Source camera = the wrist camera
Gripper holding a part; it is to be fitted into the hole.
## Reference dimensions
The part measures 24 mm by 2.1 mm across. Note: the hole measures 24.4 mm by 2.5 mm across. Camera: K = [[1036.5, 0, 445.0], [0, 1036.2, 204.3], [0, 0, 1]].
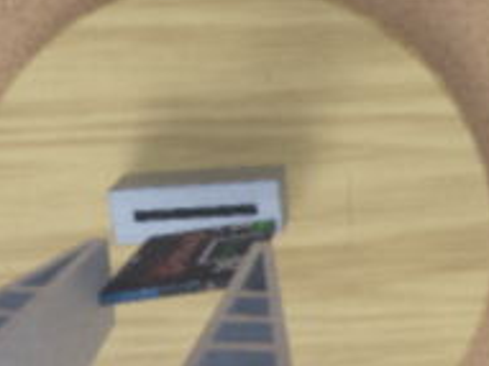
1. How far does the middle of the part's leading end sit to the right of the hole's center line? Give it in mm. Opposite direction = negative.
5.3
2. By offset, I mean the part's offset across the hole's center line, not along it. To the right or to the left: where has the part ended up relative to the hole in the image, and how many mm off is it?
To the right, 5.3 mm
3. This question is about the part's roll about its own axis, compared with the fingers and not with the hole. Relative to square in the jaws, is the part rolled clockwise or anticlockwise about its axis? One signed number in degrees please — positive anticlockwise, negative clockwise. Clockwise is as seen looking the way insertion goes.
9
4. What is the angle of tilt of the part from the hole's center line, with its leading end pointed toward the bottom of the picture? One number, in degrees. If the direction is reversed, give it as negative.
0
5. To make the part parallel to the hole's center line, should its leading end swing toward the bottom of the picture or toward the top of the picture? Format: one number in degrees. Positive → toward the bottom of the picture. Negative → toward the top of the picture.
0
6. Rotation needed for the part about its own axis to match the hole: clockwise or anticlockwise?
Clockwise
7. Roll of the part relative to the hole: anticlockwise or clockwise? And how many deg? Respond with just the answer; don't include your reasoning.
Anticlockwise, 5°
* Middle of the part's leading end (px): (214, 231)
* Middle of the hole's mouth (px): (195, 212)
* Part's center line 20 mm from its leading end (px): (189, 266)
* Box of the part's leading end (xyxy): [150, 217, 278, 245]
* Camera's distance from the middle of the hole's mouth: 21.0 cm
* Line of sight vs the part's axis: 21°
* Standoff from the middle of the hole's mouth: 10.6 mm
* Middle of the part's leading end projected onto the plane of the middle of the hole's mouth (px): (223, 216)
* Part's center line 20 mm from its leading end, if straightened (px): (194, 266)
